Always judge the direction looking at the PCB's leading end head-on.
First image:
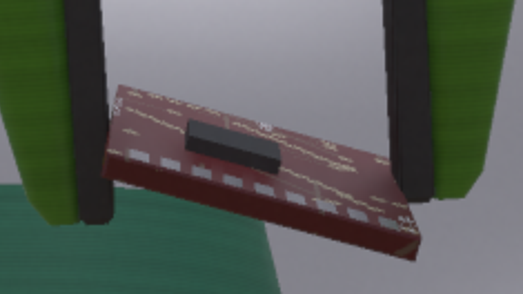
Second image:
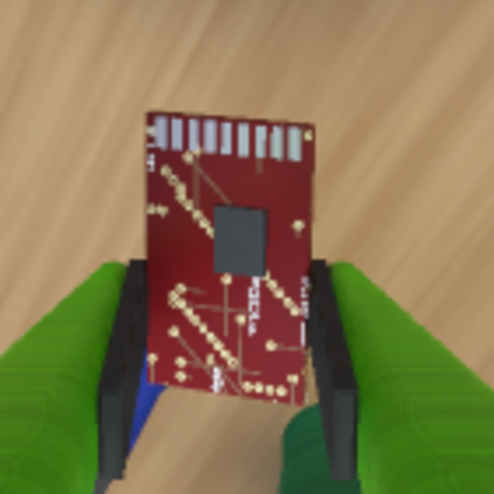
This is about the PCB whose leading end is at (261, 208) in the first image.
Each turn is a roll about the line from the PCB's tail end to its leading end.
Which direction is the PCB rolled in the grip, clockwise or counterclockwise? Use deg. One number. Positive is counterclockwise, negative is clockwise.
-19
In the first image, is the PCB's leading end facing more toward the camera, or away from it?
toward
